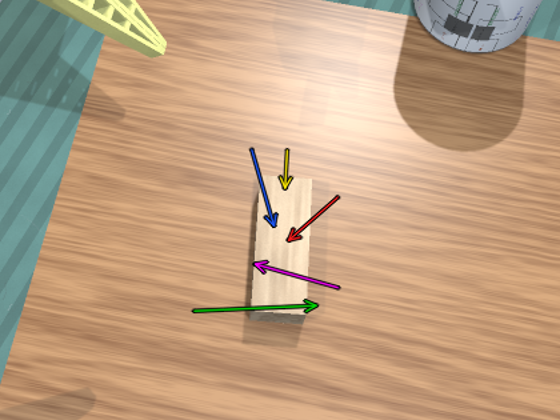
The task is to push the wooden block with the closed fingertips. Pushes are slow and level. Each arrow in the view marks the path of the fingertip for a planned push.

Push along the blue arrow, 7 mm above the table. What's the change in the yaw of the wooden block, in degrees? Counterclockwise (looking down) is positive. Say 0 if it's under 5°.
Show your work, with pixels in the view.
The push goes from [251, 149] to [273, 225].
In the view, it goes mostly down.
The center of mass is at [281, 248].
The push's line passes through the center of mass.
Pushing down, through the center of mass, slides it with almost no turn.
Answer: 0
